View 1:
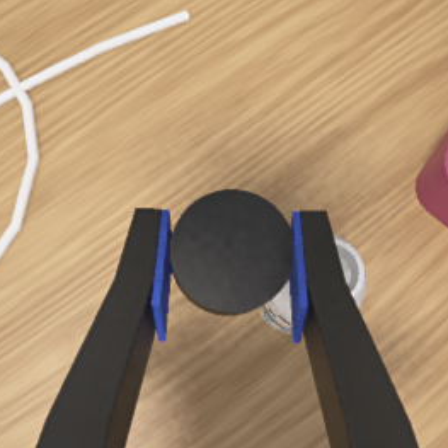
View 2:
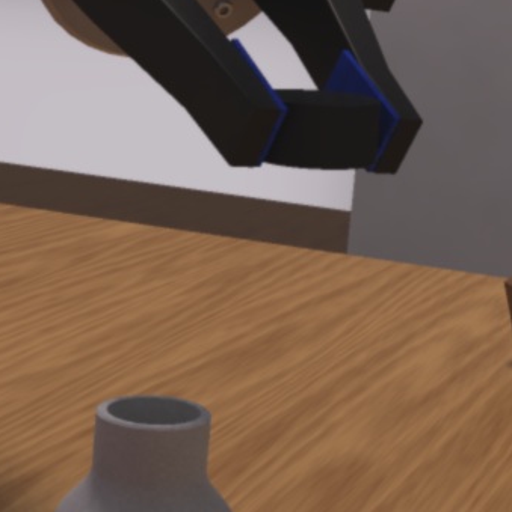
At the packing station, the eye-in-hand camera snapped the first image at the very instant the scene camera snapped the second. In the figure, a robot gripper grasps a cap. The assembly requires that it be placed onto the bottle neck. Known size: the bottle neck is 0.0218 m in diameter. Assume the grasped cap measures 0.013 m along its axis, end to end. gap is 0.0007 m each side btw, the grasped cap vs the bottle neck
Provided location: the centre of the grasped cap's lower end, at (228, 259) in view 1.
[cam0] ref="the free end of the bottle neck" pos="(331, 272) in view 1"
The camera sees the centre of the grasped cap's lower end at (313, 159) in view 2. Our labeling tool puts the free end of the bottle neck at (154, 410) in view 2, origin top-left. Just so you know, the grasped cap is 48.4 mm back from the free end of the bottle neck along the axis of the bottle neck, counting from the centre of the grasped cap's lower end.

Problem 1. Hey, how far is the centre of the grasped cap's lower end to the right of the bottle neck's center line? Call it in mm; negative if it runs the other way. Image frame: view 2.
26.5

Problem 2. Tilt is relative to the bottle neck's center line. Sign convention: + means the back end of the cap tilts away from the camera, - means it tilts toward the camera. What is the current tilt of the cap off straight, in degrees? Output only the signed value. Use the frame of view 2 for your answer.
-2

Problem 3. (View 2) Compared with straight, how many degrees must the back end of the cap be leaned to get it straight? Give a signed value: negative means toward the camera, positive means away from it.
+2°

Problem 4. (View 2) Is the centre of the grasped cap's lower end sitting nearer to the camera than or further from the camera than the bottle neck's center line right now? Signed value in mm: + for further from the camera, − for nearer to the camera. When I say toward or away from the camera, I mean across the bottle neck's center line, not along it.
20.7

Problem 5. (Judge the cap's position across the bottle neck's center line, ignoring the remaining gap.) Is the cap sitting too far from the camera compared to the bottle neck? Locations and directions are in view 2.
Yes
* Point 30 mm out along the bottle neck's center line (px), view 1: (354, 258)
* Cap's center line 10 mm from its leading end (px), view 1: (232, 251)
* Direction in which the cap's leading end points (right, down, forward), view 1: [-0.09, 0.33, 0.94]
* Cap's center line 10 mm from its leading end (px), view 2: (316, 110)
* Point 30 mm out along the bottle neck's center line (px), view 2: (166, 257)
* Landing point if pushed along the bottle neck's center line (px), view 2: (291, 390)
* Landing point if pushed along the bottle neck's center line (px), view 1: (221, 282)

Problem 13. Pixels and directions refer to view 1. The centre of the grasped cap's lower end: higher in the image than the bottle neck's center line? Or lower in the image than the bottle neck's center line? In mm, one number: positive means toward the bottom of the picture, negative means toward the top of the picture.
2.8
